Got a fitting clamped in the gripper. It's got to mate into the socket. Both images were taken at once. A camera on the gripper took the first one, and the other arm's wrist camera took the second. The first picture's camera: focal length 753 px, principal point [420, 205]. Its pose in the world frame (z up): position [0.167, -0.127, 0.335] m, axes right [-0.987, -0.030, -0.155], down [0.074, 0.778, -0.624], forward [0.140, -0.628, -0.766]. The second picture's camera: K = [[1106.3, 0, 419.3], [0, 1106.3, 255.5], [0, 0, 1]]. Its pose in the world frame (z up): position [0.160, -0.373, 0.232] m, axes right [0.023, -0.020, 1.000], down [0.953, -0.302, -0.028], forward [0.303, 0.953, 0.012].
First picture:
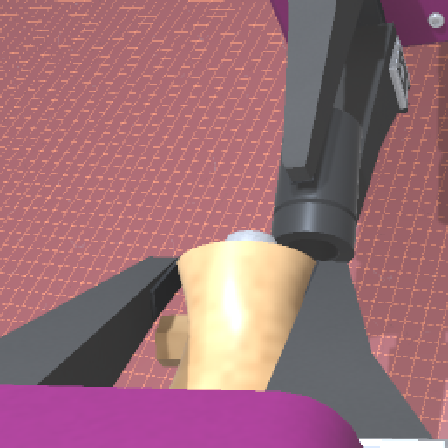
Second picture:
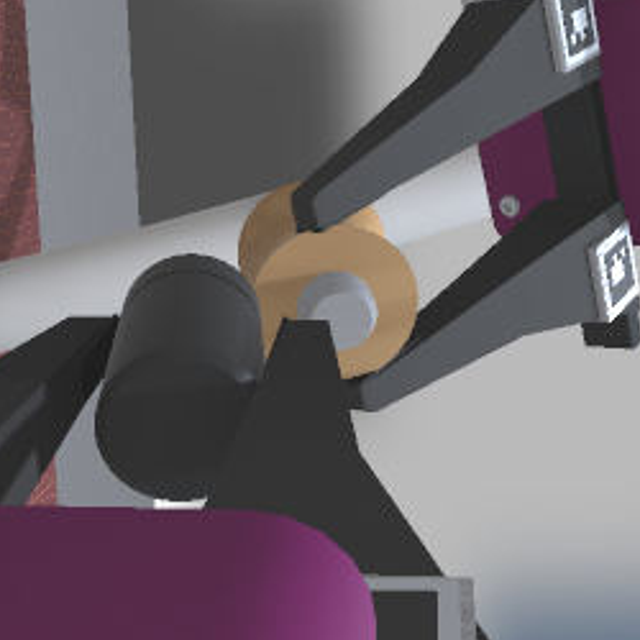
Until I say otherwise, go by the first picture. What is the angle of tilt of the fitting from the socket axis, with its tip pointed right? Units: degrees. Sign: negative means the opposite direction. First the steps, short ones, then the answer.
Tip at [251, 240]
20 mm back along its center line: [244, 338]
If it were straight, that would be at [238, 336]
The difference has a component of 6.4 px right
At about 5.52 px/mm, that's 6.4 / 5.52 = 1.2 mm
Its back end leans asin(1.2 / 20) = 3° that way, so its tip points left
Answer: -3
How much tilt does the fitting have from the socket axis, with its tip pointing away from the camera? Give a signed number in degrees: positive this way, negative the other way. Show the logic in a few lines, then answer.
If it were straight, the fitting would be seen about 63° from end-on
It's seen about 65° from end-on
Its back end leans 65 - 63 = 2° away from the camera, so its tip points toward the camera
Answer: -2
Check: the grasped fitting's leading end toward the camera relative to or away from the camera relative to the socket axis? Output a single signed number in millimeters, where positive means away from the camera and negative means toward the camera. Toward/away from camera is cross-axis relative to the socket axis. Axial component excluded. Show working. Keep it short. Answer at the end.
The first picture: tip at [251, 240], socket at [312, 251]
The second picture: tip at [341, 321], socket at [192, 318]
Let g be the gap along the axis, d the offset away from the first picture's camera, and s the offset to the right in the first picture
s ≈ -12.8 mm
In the first picture it looks -1.2 mm out along the axis: 0.89 g + 0.45 d + 0.02 s = -1.2
In the second picture it looks 22.4 mm across the axis (right is positive): -0.86 d - 0.5 s = 22.4
Solving: g = 8.3 mm, d = -18.6 mm
Answer: -18.6
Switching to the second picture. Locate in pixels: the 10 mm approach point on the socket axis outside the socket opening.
[194, 295]
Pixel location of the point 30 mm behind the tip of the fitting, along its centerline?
[315, 257]
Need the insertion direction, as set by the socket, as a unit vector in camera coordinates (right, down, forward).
[0.16, 0.30, -0.94]
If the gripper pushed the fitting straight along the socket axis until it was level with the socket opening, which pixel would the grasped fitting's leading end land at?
[347, 341]
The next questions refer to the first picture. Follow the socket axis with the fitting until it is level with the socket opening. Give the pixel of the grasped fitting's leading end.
[256, 204]
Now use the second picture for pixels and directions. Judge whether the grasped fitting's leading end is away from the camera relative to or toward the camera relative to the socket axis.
Away
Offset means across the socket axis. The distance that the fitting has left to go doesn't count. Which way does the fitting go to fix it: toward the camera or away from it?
Toward the camera, 6.1 mm.
